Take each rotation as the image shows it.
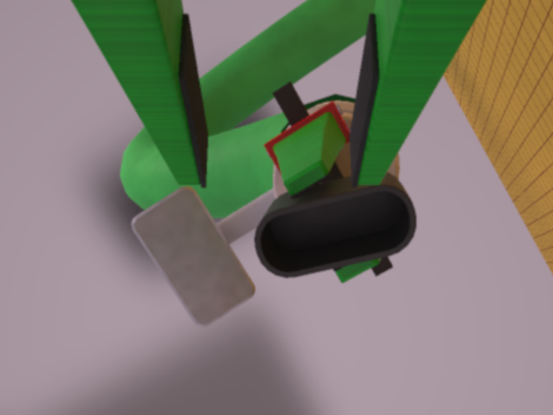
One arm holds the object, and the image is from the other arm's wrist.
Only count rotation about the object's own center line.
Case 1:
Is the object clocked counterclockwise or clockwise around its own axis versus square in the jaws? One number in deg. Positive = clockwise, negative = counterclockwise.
17
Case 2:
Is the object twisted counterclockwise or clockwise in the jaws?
clockwise
